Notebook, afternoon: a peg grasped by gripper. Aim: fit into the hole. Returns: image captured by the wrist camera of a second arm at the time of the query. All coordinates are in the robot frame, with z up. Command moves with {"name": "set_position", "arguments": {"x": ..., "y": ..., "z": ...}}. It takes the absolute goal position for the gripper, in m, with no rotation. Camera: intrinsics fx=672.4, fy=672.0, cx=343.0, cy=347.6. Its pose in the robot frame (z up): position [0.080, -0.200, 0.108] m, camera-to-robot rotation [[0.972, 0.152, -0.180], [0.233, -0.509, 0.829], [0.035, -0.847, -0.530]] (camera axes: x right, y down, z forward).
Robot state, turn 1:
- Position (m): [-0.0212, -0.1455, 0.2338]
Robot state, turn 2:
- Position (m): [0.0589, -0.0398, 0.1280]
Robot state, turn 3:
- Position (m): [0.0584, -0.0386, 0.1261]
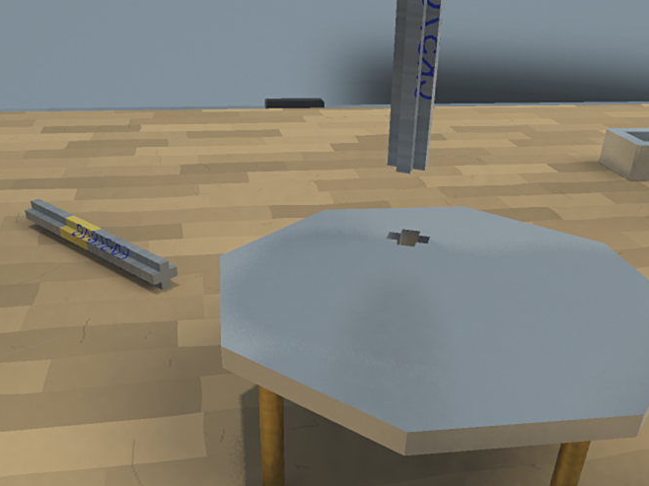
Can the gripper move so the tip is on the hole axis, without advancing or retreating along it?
{"name": "set_position", "arguments": {"x": 0.0604, "y": -0.0395, "z": 0.1261}}

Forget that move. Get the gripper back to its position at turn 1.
{"name": "set_position", "arguments": {"x": -0.0212, "y": -0.1455, "z": 0.2338}}
